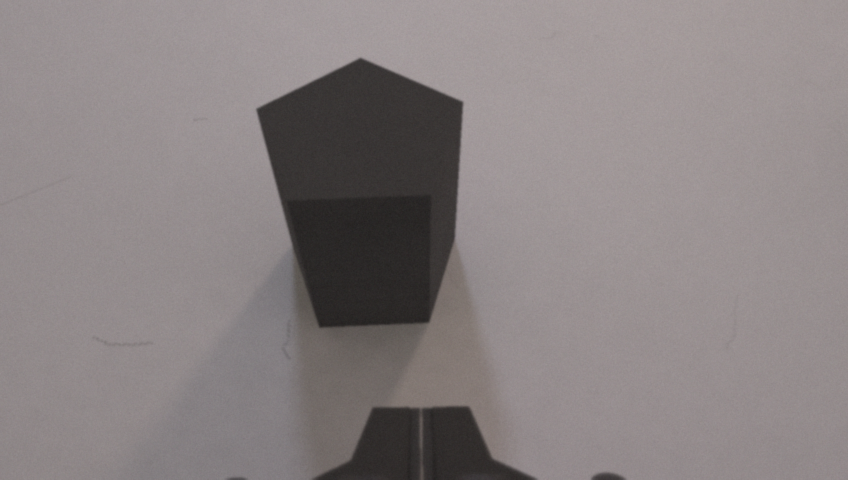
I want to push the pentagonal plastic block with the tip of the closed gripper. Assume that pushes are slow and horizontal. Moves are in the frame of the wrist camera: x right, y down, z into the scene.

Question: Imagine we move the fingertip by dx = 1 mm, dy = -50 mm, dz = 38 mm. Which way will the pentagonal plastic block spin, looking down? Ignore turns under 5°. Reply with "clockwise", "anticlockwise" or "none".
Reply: anticlockwise

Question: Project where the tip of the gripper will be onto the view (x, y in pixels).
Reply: (425, 156)

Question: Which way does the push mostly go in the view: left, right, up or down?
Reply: up
